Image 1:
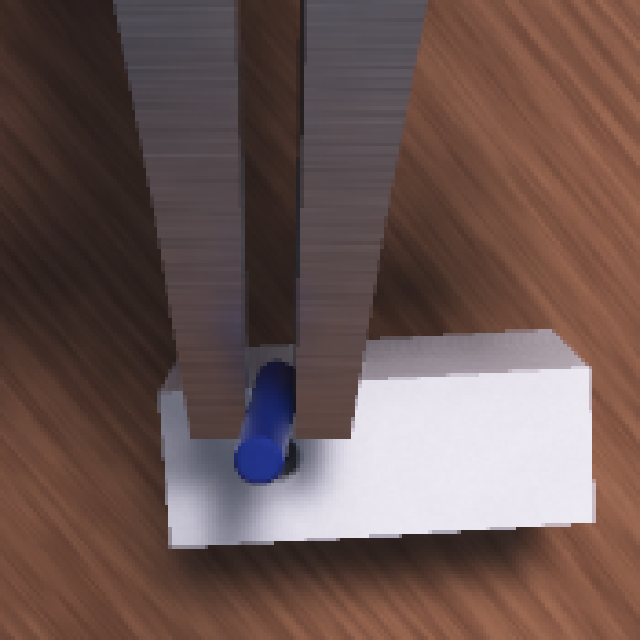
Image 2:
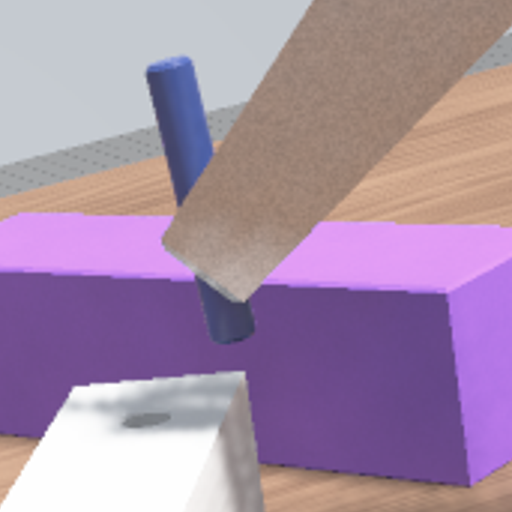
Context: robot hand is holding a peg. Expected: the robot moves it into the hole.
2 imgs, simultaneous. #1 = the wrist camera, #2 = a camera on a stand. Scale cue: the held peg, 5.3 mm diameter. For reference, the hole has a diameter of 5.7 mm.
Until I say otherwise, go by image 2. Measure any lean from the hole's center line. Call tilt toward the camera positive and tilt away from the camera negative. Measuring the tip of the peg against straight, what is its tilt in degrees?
+3°
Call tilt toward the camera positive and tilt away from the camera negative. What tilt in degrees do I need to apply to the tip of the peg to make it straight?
-3°
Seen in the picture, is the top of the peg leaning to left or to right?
left
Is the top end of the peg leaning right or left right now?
Left
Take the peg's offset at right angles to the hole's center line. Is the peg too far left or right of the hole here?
right
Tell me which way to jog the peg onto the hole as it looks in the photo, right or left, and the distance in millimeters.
Left, 11.1 millimeters
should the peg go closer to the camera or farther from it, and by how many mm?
farther from the camera, 3.4 mm
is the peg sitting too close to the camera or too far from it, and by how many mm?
too close to the camera, 3.4 mm
